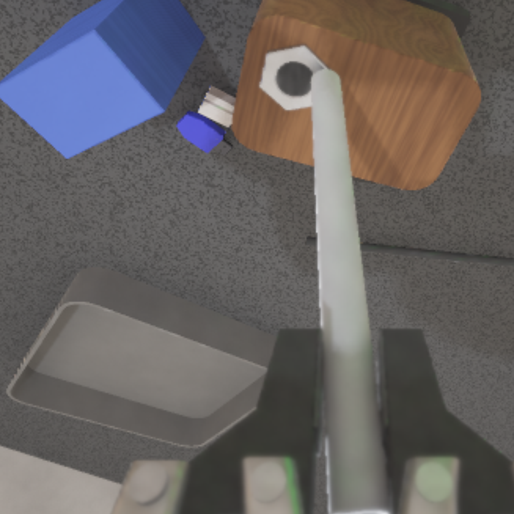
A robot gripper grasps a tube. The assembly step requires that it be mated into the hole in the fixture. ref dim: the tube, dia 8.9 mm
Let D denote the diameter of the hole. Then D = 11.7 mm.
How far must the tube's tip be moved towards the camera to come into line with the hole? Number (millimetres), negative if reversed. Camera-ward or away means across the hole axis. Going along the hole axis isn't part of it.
-2
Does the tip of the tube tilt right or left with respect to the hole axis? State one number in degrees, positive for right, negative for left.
-5
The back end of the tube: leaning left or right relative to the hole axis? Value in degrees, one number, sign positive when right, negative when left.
5
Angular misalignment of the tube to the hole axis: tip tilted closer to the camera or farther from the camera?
Closer
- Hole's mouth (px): (294, 80)
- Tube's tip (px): (325, 82)
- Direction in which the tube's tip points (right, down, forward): [-0.08, -0.73, 0.68]
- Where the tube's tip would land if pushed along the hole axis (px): (325, 78)
